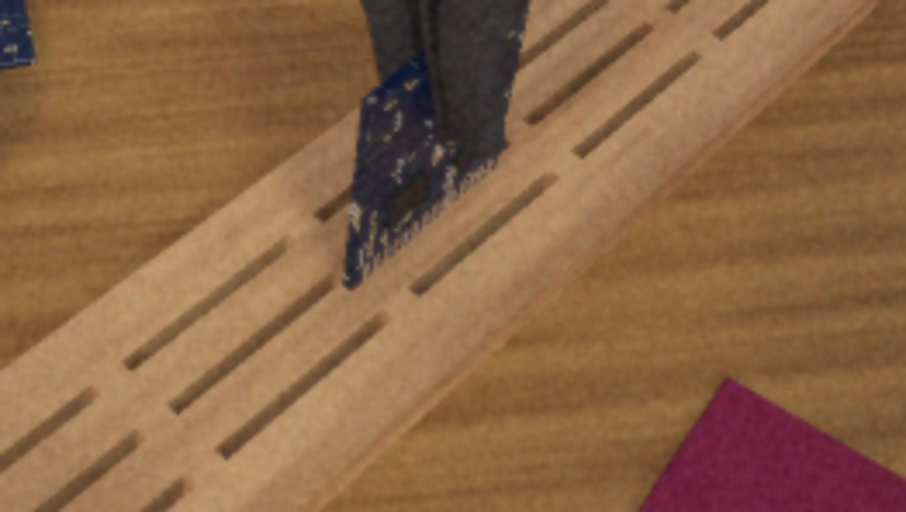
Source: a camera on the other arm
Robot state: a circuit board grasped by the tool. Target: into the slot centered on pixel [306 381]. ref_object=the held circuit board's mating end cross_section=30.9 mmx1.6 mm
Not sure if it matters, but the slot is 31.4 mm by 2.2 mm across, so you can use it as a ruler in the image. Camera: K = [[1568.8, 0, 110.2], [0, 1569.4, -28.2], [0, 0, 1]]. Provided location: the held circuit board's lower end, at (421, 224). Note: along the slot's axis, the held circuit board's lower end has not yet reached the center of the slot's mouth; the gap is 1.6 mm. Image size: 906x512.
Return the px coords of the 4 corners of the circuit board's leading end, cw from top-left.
(342, 285), (487, 160), (496, 167), (350, 292)
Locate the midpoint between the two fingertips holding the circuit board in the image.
(442, 121)
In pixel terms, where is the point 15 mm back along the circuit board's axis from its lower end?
(432, 158)
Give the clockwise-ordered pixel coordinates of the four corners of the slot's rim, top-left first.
(213, 449), (381, 309), (393, 318), (225, 460)
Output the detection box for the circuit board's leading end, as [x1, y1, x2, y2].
[342, 160, 496, 292]
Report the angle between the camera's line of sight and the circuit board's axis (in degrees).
36
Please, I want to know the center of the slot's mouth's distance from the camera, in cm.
21.1 cm
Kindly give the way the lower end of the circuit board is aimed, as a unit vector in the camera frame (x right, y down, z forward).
[0.05, 0.70, 0.71]
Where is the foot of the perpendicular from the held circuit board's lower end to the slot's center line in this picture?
(307, 374)
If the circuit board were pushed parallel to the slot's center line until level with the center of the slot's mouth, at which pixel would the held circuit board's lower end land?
(420, 231)
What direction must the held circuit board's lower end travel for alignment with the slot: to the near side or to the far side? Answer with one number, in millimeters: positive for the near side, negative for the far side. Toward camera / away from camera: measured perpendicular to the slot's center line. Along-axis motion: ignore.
27.7
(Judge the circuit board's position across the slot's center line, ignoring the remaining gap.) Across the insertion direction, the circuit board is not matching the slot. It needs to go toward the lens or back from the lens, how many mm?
Toward the lens, 27.7 mm.
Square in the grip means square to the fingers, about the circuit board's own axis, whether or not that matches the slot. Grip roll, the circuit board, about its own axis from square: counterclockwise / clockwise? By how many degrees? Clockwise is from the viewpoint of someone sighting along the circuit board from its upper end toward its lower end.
0°
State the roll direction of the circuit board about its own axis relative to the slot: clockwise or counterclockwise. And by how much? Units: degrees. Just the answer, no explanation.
0°
